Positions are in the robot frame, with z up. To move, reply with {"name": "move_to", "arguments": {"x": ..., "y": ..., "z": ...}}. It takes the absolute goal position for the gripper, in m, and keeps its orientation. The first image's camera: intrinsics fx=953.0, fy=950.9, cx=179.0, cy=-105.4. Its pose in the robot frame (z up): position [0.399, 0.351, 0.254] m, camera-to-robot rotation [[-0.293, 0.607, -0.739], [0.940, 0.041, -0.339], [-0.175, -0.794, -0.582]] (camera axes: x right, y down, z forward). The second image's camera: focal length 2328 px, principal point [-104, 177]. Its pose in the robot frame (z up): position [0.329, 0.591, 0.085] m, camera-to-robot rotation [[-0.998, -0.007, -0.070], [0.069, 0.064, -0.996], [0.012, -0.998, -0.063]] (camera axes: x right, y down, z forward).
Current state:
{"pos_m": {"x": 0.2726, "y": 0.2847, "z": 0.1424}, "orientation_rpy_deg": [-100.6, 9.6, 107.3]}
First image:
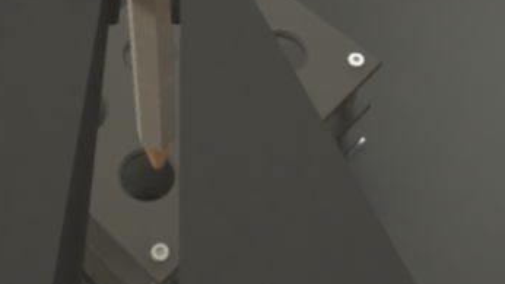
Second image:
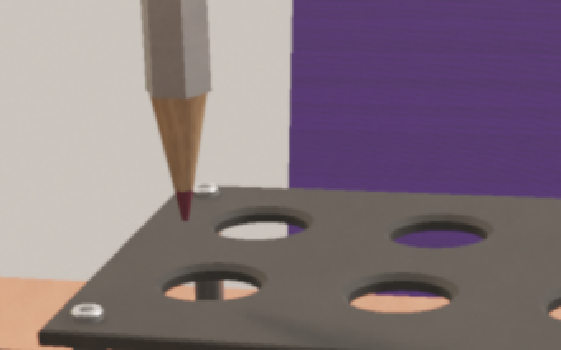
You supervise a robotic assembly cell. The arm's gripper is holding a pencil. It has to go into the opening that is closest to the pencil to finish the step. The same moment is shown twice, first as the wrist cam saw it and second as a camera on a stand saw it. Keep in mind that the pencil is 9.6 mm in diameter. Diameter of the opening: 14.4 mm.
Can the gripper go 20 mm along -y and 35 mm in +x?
{"name": "move_to", "arguments": {"x": 0.3076, "y": 0.2647, "z": 0.1424}}
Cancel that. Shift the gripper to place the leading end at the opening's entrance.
{"name": "move_to", "arguments": {"x": 0.2674, "y": 0.2781, "z": 0.1330}}
